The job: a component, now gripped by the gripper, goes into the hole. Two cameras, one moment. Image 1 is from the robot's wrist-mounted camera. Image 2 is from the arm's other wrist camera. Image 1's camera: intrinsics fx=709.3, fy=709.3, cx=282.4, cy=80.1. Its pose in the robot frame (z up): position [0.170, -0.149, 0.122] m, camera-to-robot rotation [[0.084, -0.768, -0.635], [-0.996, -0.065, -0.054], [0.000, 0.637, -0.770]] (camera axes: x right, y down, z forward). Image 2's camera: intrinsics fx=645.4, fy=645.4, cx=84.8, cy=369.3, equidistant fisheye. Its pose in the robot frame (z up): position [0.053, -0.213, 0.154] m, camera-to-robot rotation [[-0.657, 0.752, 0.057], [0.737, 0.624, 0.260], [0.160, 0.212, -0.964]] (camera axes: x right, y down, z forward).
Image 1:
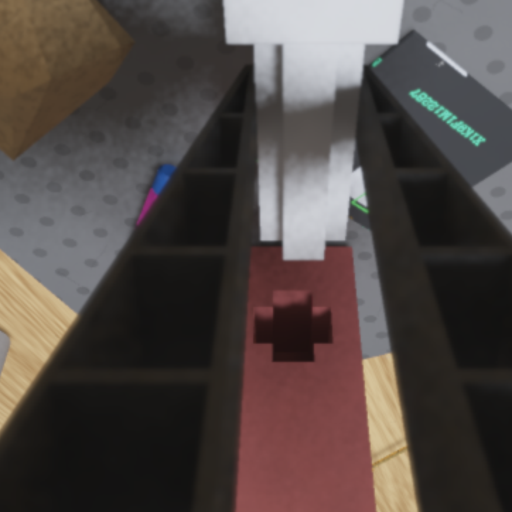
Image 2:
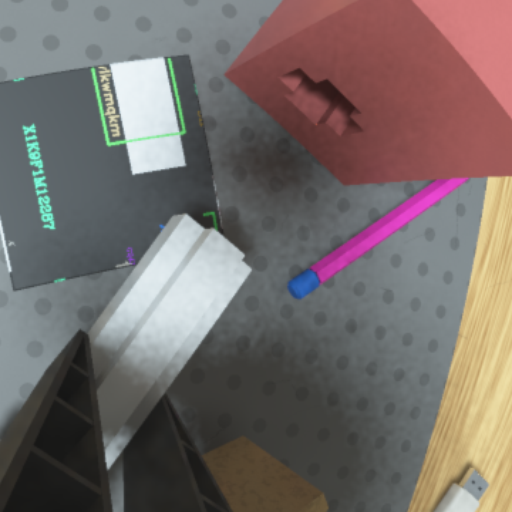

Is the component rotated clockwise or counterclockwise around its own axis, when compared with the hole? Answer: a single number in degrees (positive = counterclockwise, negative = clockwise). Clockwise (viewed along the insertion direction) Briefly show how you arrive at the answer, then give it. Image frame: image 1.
Across its tip, its midline runs from (261, 224) to (343, 224)
Matched to the hole, that would run from (261, 224) to (343, 224)
So it's rolled about 0°
=> 0

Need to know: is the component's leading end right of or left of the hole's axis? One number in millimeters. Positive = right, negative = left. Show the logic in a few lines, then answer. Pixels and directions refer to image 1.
Tip at (302, 224), hole at (292, 324)
Gap along the axis ≈ 51.9 mm
Pushed straight in, it lands at (299, 327)
Its miss has a component of 7.1 px right
Scale that way ≈ 3.1 px/mm
Offset = 7.1 / 3.1 = 2.3 mm
=> 2.3

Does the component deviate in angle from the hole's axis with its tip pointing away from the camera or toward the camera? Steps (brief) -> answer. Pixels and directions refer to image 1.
If it were straight, the component would be seen about 39° from end-on
It's seen about 37° from end-on
Its tail end leans 39 - 37 = 2° toward the camera, so its tip points away from the camera
=> away

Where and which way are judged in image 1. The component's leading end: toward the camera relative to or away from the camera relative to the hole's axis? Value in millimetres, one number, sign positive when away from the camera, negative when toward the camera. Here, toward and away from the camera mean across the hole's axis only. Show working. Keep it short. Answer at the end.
Image 1: tip at (302, 224), hole at (292, 324)
Image 2: tip at (212, 242), hole at (321, 103)
Let g be the gap along the axis, d the offset away from image 1's camera, and s the offset to the right in image 1
s ≈ 2.3 mm
In image 1 it looks 26.2 mm out along the axis: 0.52 g + 0.85 d - 0.01 s = 26.2
In image 2 it looks 45.5 mm out along the axis: 0.89 g + 0.43 d - 0.15 s = 45.5
Solving: g = 52.0 mm, d = -0.9 mm
=> -0.9

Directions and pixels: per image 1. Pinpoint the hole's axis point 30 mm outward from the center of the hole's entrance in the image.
(293, 268)

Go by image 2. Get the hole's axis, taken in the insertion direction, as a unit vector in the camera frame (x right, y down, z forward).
[0.59, -0.80, -0.08]

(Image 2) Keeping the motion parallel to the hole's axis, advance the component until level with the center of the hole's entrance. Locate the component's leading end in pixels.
(317, 97)
